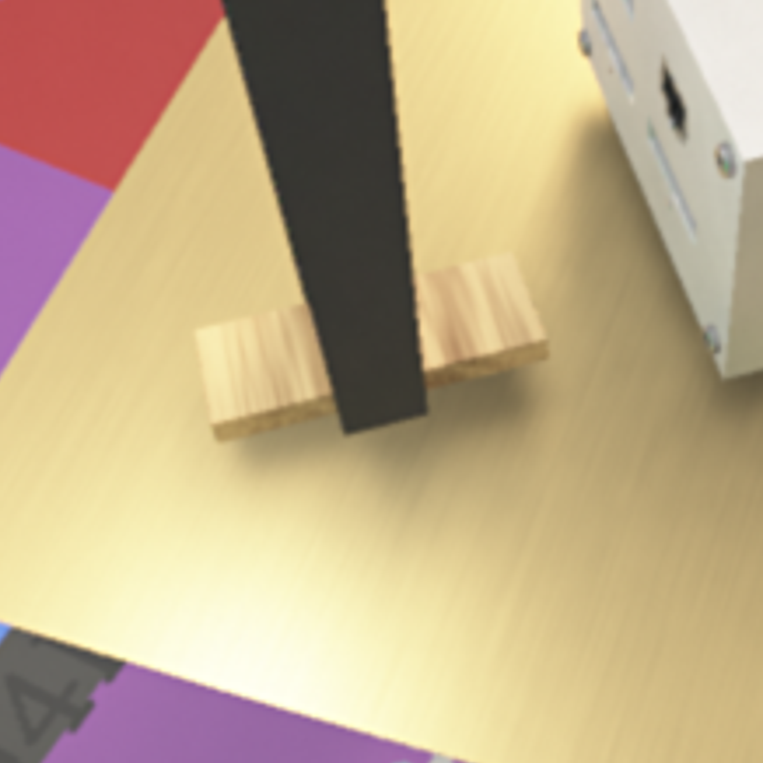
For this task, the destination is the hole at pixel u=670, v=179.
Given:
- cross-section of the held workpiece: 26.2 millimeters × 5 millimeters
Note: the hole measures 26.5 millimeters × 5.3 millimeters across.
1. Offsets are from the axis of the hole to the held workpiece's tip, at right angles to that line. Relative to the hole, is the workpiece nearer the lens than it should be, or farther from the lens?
Farther

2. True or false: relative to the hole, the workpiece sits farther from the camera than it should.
True

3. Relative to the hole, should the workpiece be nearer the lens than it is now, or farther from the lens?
Nearer

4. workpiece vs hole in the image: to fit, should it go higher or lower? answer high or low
high

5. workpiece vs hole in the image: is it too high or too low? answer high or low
low
